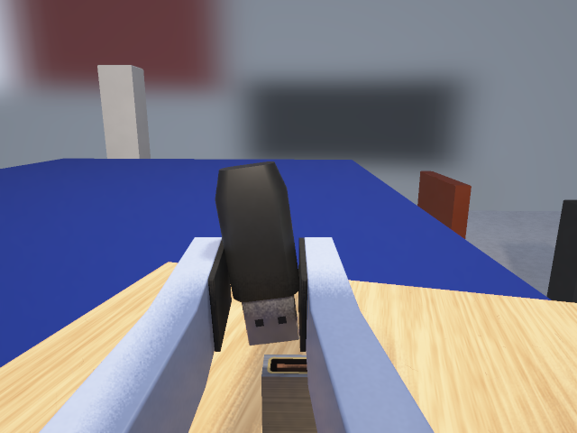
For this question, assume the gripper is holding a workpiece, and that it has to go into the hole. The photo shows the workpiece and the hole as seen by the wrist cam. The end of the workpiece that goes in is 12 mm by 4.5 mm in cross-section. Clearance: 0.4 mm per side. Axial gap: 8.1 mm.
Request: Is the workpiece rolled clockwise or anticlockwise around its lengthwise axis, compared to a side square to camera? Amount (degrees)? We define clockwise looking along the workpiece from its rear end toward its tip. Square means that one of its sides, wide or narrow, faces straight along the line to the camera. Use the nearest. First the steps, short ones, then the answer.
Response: Across its tip, its midline runs from (249, 341) to (299, 335)
Square to the camera, that would run from (249, 342) to (299, 333)
So it's rolled about 7° clockwise
Answer: 7 degrees clockwise
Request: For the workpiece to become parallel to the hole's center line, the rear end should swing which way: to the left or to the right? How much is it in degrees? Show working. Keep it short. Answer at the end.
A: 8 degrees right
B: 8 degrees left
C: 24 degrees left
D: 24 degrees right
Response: Tip at (274, 338)
30 mm back along its center line: (255, 217)
If it were straight, that would be at (273, 216)
The difference has a component of 18.7 px to the left
At about 4.53 px/mm, that's 18.7 / 4.53 = 4.1 mm
Its rear end leans asin(4.1 / 30) = 8° that way, so its tip points to the right
Answer: A
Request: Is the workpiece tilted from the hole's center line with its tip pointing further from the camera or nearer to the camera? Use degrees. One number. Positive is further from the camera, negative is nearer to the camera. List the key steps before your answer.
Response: Tip at (274, 338)
30 mm back along its center line: (255, 217)
If it were straight, that would be at (273, 216)
The difference has a component of 0.0 px nearer to the camera
At about 1.11 px/mm, that's 0.0 / 1.11 = 0.0 mm
Its rear end leans asin(0.0 / 30) = 0° that way
Answer: 0
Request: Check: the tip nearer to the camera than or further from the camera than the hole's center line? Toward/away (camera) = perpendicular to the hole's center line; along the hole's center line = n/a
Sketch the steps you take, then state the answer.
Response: Tip at (274, 338), hole at (296, 365)
Gap along the axis ≈ 8.1 mm
Pushed straight in, it lands at (274, 368)
Its miss has a component of 2.7 px nearer to the camera
Scale that way ≈ 2.48 px/mm
Offset = 2.7 / 2.48 = 1.1 mm
Answer: nearer
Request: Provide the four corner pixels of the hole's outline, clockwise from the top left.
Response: (271, 358), (321, 359), (323, 372), (269, 371)
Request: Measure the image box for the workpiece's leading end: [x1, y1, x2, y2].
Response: [248, 330, 299, 346]
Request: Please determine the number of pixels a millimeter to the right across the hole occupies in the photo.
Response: 4.0
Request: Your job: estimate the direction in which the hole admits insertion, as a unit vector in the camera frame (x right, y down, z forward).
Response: [0.00, 0.97, 0.24]
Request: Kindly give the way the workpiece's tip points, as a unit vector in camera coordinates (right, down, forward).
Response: [0.13, 0.96, 0.24]
